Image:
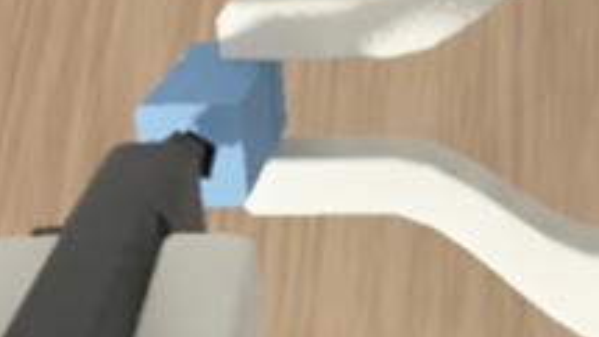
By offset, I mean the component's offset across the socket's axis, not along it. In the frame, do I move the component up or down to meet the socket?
down

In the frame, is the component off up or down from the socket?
up

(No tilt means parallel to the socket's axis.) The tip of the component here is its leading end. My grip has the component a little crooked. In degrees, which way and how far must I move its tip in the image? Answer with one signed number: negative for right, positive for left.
-5°

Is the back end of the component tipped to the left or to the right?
right
